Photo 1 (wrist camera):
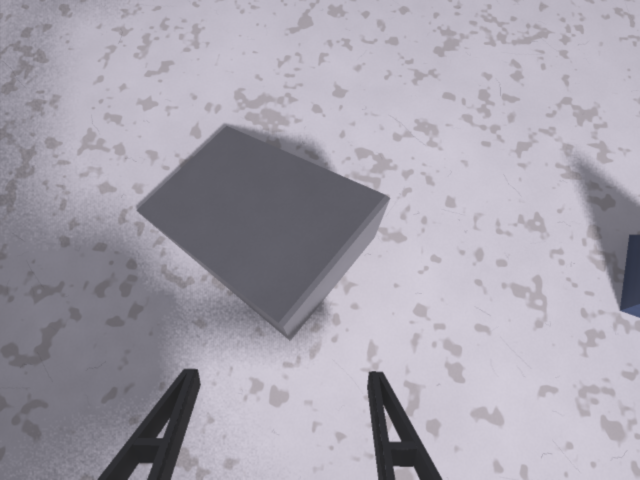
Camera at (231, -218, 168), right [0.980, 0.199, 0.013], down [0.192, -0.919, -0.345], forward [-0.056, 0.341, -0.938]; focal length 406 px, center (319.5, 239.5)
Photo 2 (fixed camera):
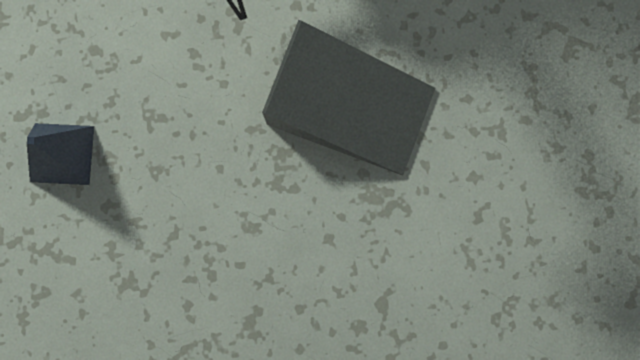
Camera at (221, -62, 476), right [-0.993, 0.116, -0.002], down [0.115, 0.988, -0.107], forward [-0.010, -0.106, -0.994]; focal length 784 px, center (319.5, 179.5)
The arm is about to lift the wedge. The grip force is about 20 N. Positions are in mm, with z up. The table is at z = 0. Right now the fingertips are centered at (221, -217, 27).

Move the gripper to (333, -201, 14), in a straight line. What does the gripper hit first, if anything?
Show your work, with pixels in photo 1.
Path of the gripper's tip: (283, 377) to (601, 398)
Height above the table: 27 mm to 14 mm
Nothing is in the way.
Answer: Nothing

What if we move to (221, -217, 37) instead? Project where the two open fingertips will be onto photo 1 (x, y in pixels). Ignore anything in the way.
(191, 375) and (371, 378)
